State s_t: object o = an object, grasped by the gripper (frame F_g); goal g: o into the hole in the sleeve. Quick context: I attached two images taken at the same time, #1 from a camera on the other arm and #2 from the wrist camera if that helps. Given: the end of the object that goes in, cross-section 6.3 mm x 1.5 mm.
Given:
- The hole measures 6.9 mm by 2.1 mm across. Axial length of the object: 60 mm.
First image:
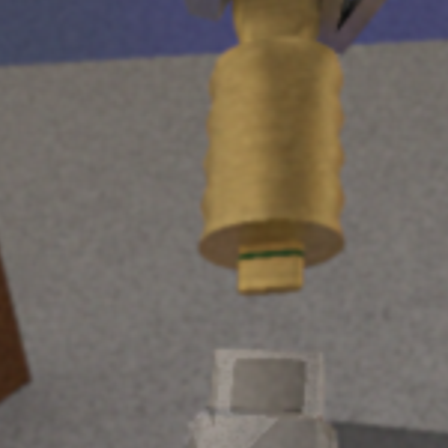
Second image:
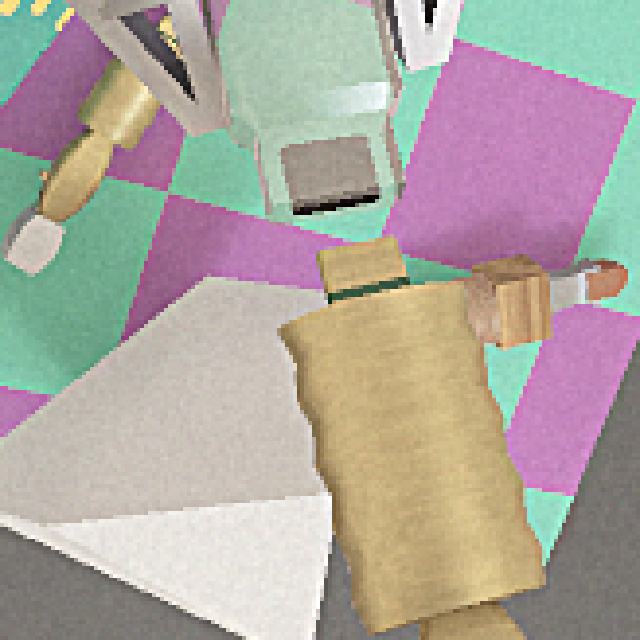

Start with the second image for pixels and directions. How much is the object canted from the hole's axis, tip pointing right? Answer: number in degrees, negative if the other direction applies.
-3
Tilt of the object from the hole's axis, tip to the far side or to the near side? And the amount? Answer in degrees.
2 degrees to the near side
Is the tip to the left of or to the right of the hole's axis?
right
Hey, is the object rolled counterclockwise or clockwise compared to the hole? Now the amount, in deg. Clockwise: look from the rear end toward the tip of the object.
5 degrees clockwise
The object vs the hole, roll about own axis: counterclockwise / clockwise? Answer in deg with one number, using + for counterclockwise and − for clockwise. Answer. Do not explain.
-5
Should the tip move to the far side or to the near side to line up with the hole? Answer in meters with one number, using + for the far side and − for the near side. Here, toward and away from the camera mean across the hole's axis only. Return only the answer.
0.005
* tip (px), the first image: (269, 291)
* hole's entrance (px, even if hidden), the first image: (270, 363)
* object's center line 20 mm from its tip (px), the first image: (274, 122)
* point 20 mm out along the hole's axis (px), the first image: (284, 189)
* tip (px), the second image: (355, 245)
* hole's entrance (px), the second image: (337, 205)
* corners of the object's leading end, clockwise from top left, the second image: (316, 250), (397, 234), (393, 240), (313, 256)
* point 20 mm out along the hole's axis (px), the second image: (394, 456)
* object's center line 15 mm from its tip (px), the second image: (410, 441)
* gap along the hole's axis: 0.005 m
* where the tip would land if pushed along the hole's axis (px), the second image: (341, 181)
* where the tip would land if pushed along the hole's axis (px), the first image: (265, 338)
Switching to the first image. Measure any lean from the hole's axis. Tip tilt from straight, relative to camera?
2° toward the camera.
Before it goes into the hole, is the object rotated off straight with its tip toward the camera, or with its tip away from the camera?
It's rotated with its tip toward the camera.
